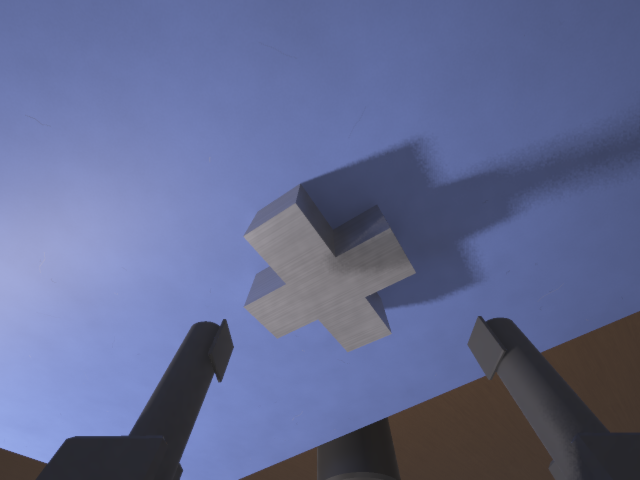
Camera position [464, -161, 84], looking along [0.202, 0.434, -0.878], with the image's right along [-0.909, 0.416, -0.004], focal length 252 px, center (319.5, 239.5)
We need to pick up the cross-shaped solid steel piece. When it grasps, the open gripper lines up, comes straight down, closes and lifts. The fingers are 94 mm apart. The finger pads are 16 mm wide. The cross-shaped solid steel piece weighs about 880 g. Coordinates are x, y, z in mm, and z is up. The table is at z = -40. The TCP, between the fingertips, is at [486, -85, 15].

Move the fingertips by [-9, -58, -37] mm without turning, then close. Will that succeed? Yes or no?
No
